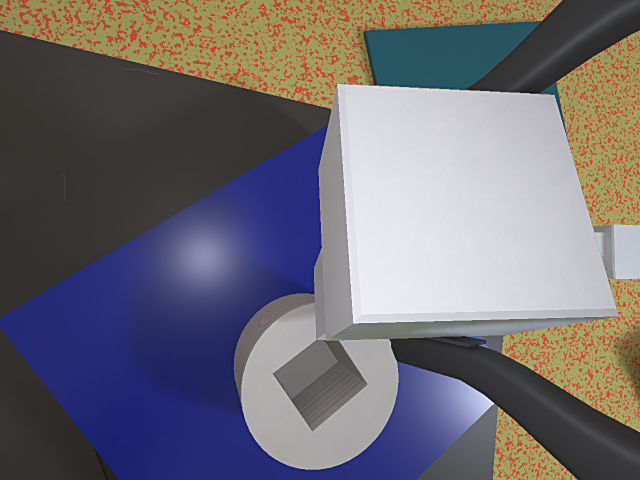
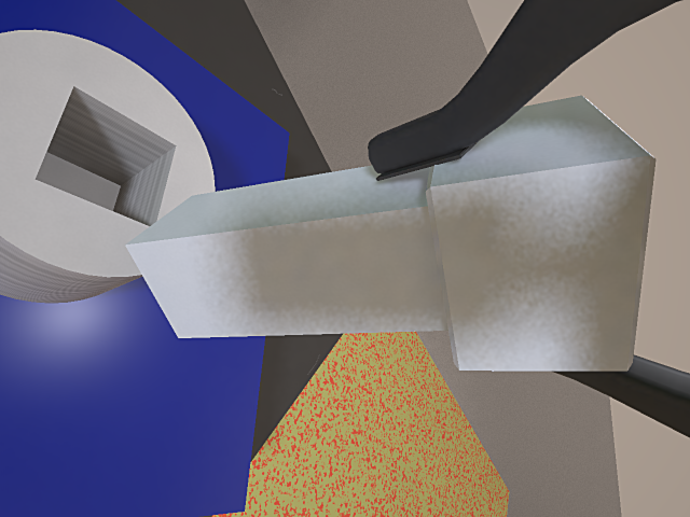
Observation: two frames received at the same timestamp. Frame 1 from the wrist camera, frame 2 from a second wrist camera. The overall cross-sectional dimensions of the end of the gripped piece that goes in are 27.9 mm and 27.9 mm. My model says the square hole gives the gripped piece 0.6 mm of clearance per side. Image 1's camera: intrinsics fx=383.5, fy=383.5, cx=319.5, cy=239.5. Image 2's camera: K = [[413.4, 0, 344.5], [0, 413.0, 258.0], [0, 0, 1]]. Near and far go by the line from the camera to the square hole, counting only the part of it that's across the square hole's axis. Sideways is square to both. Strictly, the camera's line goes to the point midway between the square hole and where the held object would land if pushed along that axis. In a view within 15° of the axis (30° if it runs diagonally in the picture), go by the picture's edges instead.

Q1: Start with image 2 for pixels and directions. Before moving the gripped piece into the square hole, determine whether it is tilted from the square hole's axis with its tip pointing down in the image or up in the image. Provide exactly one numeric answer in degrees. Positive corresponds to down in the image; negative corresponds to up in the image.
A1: -16

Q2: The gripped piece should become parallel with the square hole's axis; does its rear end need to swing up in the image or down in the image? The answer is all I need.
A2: Up

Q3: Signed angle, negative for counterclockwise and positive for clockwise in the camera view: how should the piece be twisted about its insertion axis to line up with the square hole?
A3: -35°

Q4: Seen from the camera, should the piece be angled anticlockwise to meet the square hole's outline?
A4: Yes

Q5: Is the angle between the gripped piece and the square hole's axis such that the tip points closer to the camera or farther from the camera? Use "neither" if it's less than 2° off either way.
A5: Closer

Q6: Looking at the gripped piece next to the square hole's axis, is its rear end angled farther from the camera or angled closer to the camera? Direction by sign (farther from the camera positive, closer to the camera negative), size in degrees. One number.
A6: +11

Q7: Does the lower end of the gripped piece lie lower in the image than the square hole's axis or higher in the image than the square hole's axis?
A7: Lower

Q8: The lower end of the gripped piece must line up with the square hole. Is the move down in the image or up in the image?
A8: Up

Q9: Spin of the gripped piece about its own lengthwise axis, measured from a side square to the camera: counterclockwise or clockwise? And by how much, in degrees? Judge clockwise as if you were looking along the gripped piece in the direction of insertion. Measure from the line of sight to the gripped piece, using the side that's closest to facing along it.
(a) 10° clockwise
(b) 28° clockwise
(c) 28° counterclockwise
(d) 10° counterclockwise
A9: c
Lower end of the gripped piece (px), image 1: (350, 302)
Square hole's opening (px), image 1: (321, 379)
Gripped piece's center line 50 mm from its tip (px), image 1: (384, 270)
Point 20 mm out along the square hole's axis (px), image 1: (338, 396)
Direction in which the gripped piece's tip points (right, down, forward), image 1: [-0.11, 0.33, 0.94]
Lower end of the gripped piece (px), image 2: (185, 263)
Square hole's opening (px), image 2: (115, 160)
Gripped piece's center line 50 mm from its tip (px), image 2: (362, 245)
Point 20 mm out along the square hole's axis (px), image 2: (153, 129)
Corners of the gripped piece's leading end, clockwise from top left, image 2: (124, 244), (191, 195), (229, 277), (178, 338)
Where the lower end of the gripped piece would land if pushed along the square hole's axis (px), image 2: (168, 270)
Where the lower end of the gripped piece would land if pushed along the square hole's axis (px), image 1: (342, 300)
